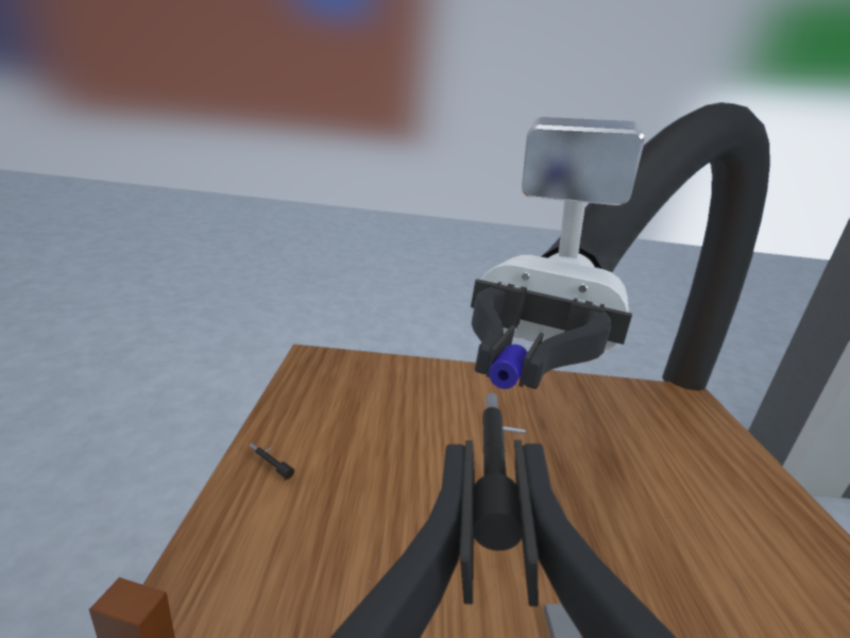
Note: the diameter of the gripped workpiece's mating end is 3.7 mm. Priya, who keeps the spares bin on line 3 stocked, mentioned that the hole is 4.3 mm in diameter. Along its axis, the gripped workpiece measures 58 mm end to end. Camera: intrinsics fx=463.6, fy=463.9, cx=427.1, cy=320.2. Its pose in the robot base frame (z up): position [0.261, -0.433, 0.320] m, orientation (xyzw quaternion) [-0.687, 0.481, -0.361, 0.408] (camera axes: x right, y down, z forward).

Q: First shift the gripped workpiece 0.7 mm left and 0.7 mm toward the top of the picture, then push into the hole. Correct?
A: Not yet. Swing the gripped workpiece's back end 16 degrees left and 8 degrees toward the top of the picture, pivoting on its tip. Then make that move, and slide it straight in.
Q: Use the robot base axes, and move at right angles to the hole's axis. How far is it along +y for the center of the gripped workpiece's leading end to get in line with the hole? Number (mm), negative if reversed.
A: 0.8
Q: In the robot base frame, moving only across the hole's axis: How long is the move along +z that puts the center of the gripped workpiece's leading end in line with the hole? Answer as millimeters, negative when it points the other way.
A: 0.6
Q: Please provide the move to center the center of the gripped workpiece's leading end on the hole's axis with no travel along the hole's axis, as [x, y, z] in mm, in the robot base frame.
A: [0.2, 0.8, 0.6]
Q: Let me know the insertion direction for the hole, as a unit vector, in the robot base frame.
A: [0.98, -0.12, -0.13]
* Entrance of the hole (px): (503, 375)
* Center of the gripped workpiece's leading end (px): (491, 397)
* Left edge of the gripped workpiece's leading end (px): (486, 397)
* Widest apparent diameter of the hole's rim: 12 px
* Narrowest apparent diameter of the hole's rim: 10 px
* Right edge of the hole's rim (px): (508, 376)
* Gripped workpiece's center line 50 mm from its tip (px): (496, 507)
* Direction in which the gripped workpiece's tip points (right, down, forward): [0.11, -0.36, 0.93]
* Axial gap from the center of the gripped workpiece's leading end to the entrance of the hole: 20.4 mm
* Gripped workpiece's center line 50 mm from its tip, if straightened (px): (440, 475)
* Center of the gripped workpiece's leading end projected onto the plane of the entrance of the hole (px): (504, 377)
